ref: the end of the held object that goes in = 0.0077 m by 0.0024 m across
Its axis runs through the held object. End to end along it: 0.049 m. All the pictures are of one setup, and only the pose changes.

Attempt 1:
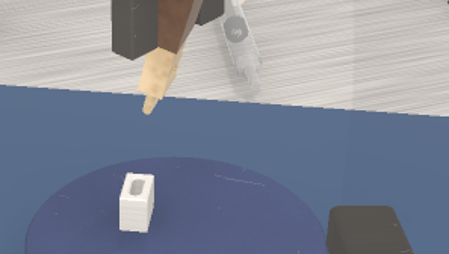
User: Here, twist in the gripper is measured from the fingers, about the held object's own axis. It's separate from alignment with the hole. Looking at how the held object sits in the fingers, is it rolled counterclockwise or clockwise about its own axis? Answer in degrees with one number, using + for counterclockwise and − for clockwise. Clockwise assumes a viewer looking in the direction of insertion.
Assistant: +22.9
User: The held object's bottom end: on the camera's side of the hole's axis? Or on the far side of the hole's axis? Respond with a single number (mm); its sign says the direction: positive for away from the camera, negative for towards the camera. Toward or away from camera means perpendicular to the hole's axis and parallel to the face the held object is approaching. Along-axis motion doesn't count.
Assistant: -0.7
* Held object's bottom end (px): (149, 107)
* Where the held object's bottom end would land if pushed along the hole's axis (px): (149, 187)

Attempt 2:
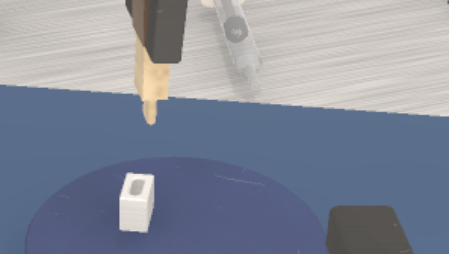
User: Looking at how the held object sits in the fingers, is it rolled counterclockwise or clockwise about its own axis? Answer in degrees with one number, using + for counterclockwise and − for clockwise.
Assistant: -0.1
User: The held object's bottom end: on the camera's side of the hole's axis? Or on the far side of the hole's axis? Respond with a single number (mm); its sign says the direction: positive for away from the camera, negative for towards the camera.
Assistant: -0.7
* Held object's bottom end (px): (149, 118)
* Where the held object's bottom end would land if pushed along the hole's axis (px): (149, 187)

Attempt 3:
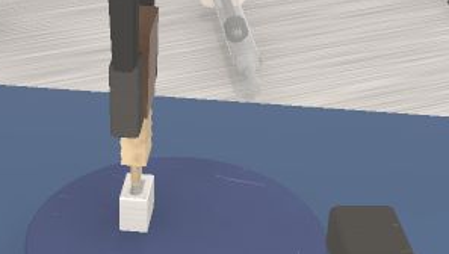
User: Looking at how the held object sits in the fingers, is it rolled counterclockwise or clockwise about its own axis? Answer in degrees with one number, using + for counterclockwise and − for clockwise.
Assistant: 0.0
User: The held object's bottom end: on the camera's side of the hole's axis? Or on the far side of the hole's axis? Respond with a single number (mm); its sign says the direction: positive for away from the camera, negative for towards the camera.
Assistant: 0.0
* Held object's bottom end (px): (136, 179)
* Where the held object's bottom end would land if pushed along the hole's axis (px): (136, 186)

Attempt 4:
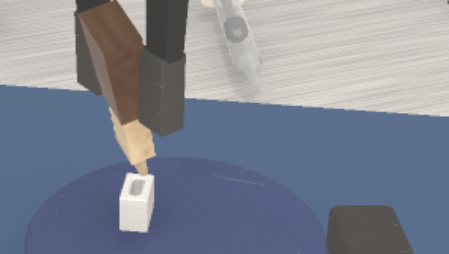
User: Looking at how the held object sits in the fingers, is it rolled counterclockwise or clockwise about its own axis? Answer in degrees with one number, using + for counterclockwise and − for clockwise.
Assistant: -16.9
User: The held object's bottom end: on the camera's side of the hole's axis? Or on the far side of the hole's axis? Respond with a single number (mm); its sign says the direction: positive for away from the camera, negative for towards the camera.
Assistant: -9.2
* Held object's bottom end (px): (140, 168)
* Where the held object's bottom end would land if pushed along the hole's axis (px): (140, 204)

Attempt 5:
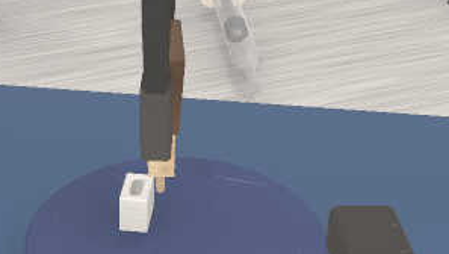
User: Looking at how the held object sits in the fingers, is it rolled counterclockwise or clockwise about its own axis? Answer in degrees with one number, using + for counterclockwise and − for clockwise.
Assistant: +6.8
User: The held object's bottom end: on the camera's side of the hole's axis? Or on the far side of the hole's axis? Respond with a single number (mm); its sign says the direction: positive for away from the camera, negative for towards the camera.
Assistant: -3.9
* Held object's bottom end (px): (159, 184)
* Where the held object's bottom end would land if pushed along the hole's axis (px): (159, 193)

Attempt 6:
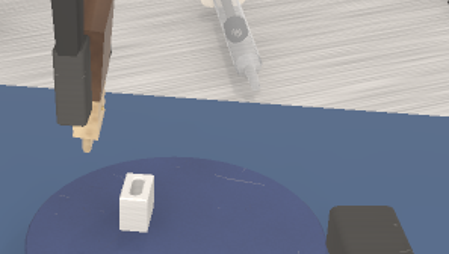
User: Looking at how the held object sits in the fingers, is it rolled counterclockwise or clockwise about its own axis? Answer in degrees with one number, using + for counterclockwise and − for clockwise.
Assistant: +0.7
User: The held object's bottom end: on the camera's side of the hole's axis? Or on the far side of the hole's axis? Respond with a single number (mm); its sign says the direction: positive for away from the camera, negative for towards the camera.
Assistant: +2.8
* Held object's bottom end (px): (88, 143)
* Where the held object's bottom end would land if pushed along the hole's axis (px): (90, 181)

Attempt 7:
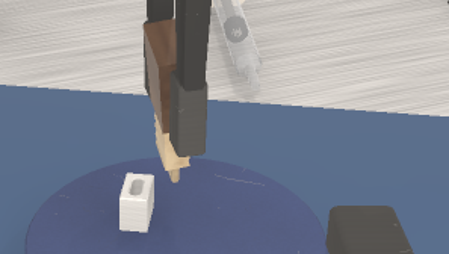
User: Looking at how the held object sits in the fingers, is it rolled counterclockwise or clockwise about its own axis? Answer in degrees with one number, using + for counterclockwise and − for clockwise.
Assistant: -0.6
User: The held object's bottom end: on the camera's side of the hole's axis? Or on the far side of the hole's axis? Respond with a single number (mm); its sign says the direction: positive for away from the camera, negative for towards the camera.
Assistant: +4.5
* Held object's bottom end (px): (173, 174)
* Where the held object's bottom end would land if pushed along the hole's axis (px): (173, 177)

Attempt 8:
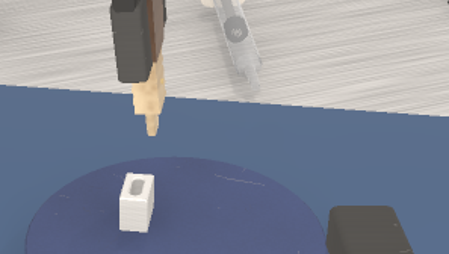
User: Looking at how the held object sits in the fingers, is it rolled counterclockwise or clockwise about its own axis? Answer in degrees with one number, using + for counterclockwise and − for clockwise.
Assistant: 0.0
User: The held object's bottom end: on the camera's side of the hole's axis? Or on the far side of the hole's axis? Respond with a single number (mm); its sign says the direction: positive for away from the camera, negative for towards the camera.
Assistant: -0.3
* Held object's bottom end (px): (153, 129)
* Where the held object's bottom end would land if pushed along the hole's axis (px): (153, 186)
